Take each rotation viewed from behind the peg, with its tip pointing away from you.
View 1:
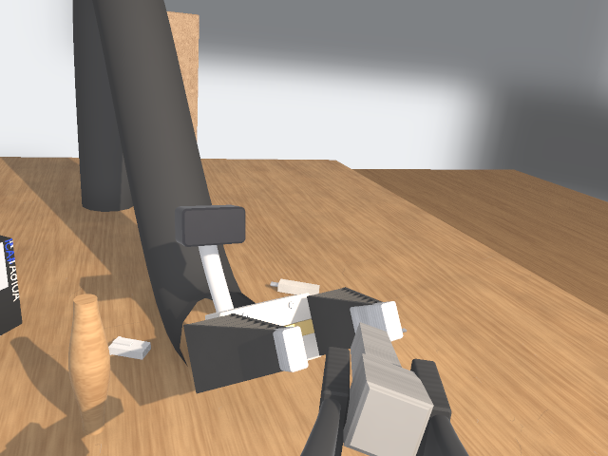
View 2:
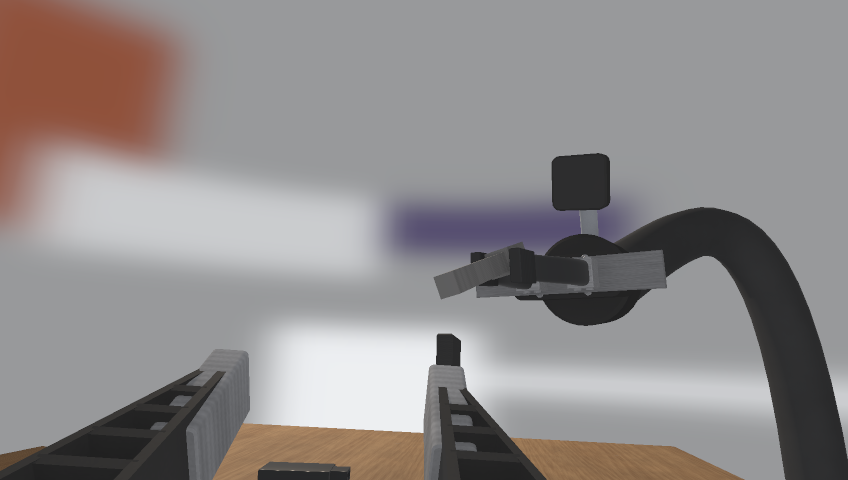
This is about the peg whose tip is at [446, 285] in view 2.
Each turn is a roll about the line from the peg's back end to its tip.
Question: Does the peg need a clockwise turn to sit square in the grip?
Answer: no
